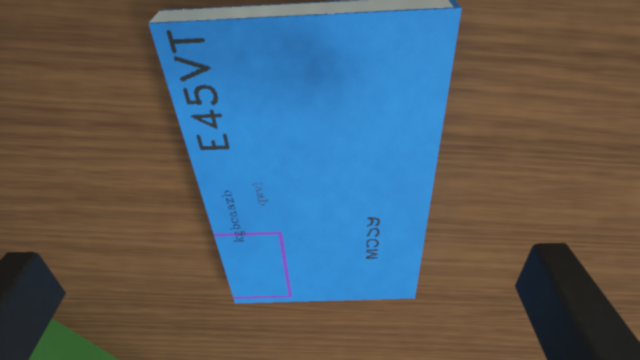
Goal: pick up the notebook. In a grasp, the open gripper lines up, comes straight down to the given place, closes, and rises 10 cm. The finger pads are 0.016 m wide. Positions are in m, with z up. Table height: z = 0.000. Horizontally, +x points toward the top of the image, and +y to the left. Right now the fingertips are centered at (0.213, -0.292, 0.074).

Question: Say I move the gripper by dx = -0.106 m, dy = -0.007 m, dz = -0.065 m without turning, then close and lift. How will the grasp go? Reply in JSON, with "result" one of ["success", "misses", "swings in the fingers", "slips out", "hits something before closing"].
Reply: {"result": "success"}
